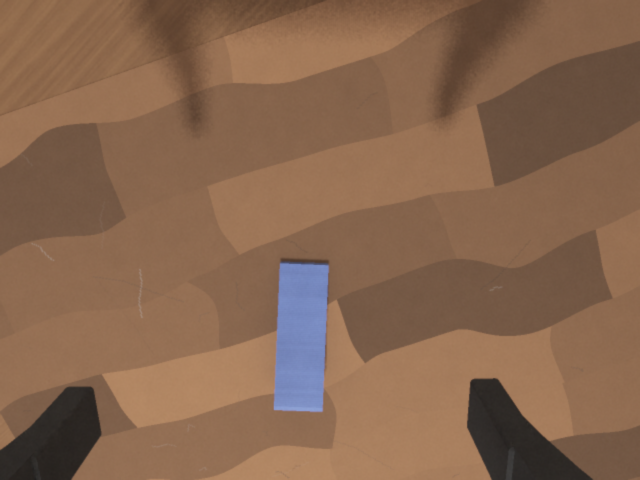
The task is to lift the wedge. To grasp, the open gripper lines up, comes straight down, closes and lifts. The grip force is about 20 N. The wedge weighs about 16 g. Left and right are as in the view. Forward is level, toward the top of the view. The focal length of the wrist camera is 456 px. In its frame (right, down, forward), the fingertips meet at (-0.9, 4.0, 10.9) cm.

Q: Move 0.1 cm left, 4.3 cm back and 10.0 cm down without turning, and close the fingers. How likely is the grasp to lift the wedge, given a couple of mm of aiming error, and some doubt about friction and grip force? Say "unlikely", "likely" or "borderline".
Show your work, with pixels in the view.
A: Open fingertips: (206, 356) and (391, 352)
Their height above the table: 1.0 cm
Way in: clear.
The fingers overlap it by 0.7 cm from their tips.
Width at the pads: 2.2 cm
Once gripped, the pads press on it head-on.
Weight: about 16 g
Center of mass: (301, 348), 0.2 cm horizontally from the middle of where it's gripped
The pads can hold that.
Answer: likely

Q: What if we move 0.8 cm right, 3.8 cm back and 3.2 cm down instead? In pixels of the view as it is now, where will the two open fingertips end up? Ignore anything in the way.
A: (183, 448) and (452, 443)

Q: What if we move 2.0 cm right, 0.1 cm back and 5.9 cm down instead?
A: (230, 311) and (472, 306)
